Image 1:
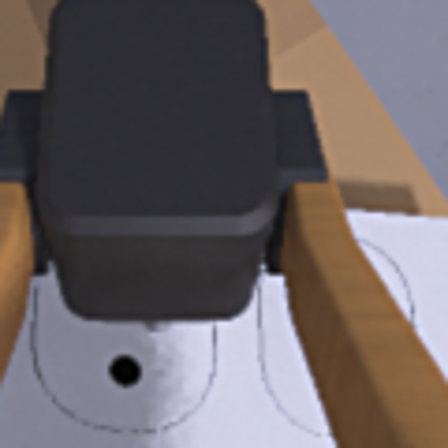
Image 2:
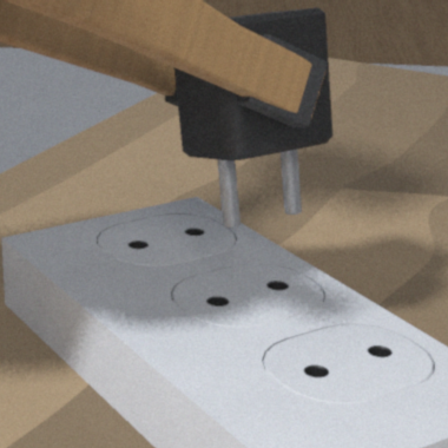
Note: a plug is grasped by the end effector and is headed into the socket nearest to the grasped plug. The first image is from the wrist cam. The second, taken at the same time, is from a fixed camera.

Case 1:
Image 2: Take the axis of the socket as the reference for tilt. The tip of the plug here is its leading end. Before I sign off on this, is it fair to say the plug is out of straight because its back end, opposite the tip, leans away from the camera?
Yes
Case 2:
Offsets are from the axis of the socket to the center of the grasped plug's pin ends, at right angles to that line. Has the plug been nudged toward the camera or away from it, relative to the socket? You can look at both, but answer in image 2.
Away from it
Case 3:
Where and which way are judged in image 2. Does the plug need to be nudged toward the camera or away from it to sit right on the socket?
Toward it
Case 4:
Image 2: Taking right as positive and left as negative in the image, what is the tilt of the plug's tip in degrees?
9°
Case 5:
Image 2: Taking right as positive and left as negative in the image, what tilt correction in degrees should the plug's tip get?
-9°
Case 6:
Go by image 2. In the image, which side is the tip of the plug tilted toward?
Right
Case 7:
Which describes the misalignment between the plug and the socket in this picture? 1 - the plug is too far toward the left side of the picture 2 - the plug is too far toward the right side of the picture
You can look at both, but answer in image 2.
2
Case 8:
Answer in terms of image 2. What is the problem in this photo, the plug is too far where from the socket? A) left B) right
B
